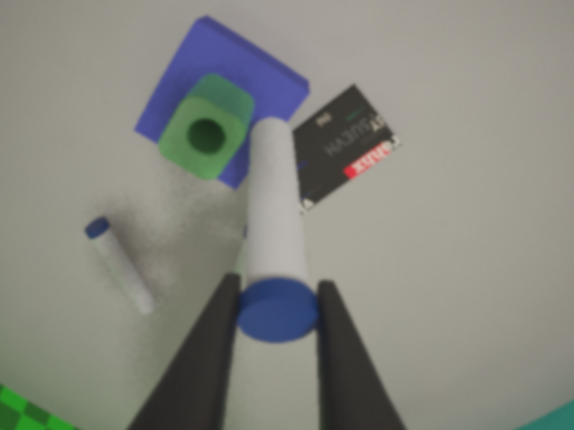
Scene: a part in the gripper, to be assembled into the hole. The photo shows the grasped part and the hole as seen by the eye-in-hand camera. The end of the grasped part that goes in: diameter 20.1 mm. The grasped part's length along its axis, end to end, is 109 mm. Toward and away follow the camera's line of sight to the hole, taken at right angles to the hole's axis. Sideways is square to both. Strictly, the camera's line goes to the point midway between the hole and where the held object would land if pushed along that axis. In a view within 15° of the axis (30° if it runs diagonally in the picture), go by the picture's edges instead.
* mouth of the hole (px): (205, 137)
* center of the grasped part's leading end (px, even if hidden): (271, 134)
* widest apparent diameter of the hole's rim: 38 px
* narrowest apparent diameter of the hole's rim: 34 px
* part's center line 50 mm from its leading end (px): (273, 197)
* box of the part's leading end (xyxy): [253, 118, 289, 150]
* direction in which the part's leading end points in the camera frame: [-0.04, -0.72, 0.69]
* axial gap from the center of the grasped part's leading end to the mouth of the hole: 13 mm
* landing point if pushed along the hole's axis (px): (272, 125)
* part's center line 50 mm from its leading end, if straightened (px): (264, 182)

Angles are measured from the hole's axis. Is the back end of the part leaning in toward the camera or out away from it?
away

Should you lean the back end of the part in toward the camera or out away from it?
toward

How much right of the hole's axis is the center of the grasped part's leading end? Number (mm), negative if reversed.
32

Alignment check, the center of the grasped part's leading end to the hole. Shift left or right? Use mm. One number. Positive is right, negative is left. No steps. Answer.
-32

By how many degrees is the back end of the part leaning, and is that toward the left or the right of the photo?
6°, toward the right.

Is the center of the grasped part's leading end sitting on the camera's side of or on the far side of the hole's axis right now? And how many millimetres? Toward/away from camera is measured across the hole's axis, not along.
camera's side, 19 mm

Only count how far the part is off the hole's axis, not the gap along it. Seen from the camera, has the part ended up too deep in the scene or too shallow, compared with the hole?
Too shallow
